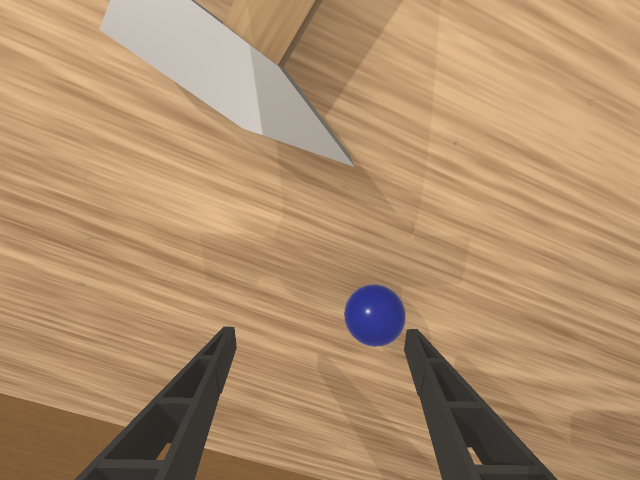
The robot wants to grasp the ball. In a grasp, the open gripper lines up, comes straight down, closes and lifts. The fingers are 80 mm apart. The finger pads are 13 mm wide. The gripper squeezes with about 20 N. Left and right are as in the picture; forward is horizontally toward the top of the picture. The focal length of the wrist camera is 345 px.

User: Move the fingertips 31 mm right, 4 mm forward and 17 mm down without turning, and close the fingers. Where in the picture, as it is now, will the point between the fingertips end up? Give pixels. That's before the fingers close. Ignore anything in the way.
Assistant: (381, 311)

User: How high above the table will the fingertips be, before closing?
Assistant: 31 mm

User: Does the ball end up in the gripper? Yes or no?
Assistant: No
